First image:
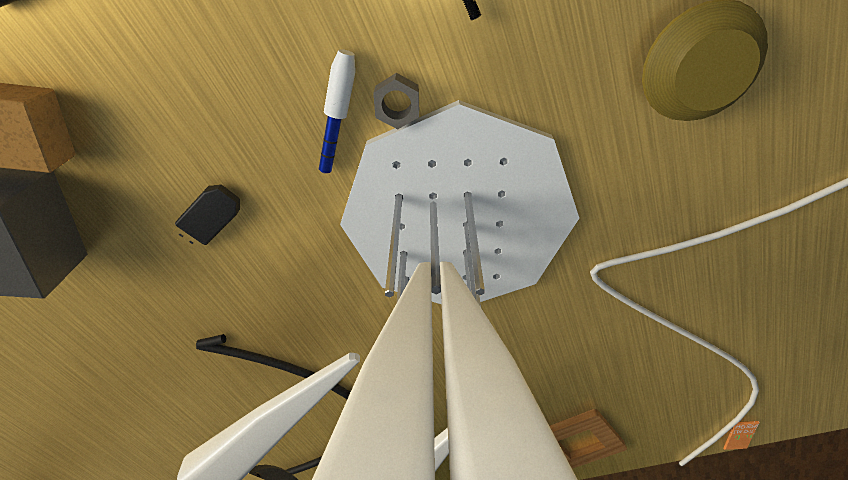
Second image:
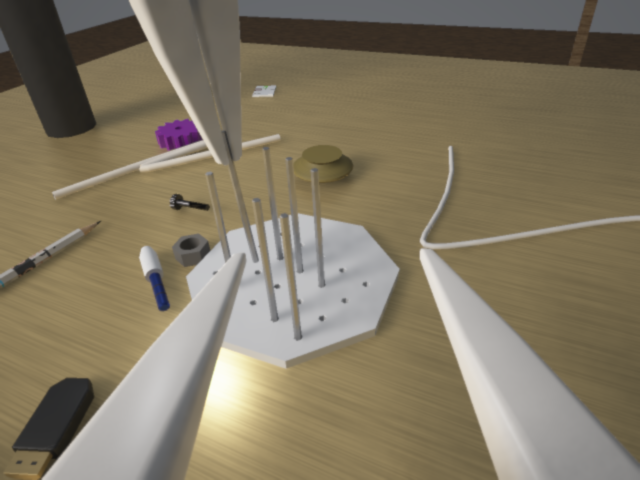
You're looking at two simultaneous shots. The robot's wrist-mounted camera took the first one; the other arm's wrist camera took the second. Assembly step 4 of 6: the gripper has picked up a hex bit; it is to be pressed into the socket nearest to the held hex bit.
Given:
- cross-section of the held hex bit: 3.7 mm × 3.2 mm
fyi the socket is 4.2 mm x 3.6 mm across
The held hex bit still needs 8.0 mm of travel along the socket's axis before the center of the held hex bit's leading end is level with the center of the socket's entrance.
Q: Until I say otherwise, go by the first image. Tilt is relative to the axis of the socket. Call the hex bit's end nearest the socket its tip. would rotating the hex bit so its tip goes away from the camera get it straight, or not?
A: no
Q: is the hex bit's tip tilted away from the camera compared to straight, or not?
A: yes
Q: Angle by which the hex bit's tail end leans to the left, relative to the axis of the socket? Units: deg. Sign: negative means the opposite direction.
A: 0
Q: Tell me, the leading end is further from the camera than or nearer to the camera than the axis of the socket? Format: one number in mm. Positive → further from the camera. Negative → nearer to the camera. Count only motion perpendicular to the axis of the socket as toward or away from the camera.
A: 0.0
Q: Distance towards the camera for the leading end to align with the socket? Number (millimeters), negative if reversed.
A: 0.0
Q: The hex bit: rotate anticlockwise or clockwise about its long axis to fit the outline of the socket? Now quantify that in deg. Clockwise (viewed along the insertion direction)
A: Unclear from this view: probably between 30° clockwise and 6° anticlockwise. I'd look again from closer, or from another side.
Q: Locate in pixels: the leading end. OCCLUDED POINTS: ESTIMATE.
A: [433, 204]
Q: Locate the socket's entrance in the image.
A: [433, 196]
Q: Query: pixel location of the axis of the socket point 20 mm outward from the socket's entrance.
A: [433, 217]
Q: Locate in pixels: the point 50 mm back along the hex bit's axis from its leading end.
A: [434, 253]
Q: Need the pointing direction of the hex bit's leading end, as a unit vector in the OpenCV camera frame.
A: [0.00, -0.45, 0.89]
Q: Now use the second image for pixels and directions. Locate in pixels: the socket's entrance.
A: [258, 272]
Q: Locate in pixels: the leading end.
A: [256, 261]
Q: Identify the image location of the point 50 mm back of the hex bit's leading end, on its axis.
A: [235, 181]
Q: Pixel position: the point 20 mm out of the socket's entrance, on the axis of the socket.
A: [253, 245]
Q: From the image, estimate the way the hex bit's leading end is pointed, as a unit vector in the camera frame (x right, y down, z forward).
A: [0.14, 0.86, 0.49]
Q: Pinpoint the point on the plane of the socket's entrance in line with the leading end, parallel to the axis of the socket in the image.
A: [257, 272]
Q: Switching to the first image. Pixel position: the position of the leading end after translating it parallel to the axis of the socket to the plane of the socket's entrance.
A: [433, 196]
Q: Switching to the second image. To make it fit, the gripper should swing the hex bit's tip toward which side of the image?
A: Left
